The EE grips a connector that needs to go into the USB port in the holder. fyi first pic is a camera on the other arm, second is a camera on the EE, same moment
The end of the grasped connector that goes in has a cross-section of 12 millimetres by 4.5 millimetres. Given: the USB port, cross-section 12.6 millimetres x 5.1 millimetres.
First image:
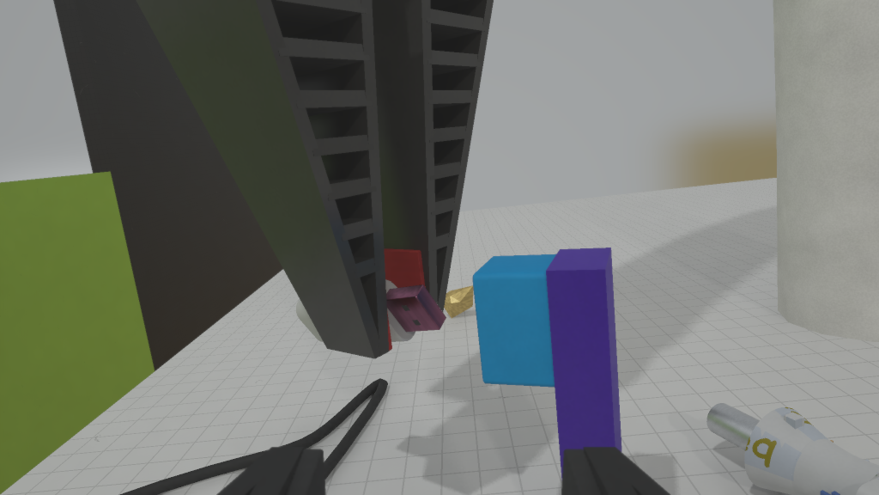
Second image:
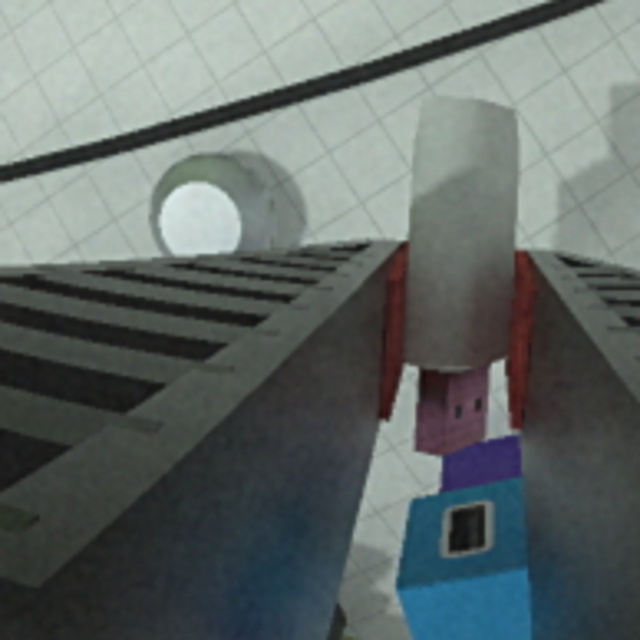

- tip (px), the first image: (431, 307)
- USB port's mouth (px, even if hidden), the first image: (488, 317)
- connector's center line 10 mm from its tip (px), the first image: (403, 310)
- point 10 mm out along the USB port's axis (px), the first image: (449, 317)
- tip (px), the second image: (450, 445)
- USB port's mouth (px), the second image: (467, 528)
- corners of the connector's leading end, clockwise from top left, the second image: (412, 451), (457, 434), (486, 439), (442, 458)
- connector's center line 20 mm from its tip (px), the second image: (460, 301)
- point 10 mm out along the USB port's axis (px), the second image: (451, 469)
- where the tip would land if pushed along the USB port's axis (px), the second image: (475, 534)
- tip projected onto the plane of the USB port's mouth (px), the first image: (488, 307)

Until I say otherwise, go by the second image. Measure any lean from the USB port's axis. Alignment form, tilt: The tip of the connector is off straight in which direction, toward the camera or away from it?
The tip is off straight by 8° toward the camera.

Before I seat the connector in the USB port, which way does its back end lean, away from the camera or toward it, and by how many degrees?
Away from the camera, by 8 degrees.

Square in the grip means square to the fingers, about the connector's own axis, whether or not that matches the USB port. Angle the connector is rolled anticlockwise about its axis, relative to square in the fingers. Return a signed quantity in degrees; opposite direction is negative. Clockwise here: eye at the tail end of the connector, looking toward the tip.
-28

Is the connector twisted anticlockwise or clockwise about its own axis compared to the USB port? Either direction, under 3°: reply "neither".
clockwise

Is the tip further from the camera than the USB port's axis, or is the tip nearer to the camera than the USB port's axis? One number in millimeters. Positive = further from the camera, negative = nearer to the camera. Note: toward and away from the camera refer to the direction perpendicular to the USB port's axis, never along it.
-2.2

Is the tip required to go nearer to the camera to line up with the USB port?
no

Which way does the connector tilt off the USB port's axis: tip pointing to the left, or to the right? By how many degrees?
18° left
